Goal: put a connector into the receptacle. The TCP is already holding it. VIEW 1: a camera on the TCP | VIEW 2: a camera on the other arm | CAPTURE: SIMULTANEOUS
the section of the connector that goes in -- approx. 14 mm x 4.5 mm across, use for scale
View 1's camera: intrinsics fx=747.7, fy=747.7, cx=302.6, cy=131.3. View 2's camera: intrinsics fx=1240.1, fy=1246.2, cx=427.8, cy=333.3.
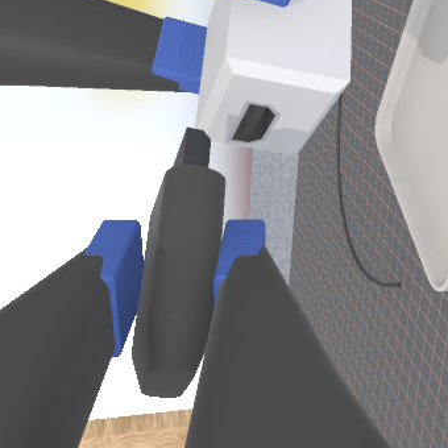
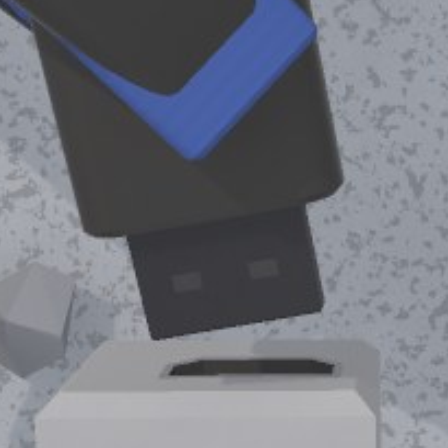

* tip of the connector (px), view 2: (241, 320)
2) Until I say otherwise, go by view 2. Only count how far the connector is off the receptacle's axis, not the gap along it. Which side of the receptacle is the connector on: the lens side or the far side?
the lens side
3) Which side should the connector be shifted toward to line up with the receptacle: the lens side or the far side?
the far side
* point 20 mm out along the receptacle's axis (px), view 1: (245, 233)
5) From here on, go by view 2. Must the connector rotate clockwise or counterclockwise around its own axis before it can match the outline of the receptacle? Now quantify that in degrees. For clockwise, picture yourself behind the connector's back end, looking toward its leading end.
counterclockwise, 1°
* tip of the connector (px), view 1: (191, 152)
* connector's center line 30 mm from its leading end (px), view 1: (173, 321)
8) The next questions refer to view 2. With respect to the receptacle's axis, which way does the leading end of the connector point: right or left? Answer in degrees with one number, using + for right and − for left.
10
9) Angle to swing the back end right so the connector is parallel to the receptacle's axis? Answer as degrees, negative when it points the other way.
10
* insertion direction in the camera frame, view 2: [0.00, 0.97, 0.25]
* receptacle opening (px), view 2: (253, 367)
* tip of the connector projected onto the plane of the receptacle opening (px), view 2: (244, 401)
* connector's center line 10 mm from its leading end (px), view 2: (214, 199)
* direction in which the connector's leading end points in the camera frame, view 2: [0.17, 0.95, 0.26]
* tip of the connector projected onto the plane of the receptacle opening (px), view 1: (196, 115)
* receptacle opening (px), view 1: (254, 124)
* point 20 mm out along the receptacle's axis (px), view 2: (245, 145)
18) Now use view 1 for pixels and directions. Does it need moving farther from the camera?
Yes.
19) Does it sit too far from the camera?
No.
